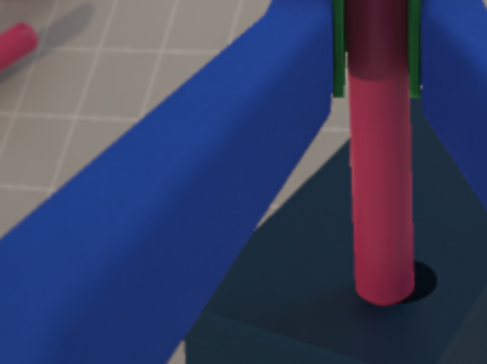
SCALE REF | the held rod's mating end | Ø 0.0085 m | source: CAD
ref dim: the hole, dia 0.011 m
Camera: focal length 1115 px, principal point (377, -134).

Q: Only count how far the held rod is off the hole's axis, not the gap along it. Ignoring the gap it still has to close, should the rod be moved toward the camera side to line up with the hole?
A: No
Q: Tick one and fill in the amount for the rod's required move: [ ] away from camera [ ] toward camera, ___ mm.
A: Away from camera, 3.2 mm
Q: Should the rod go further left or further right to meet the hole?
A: right
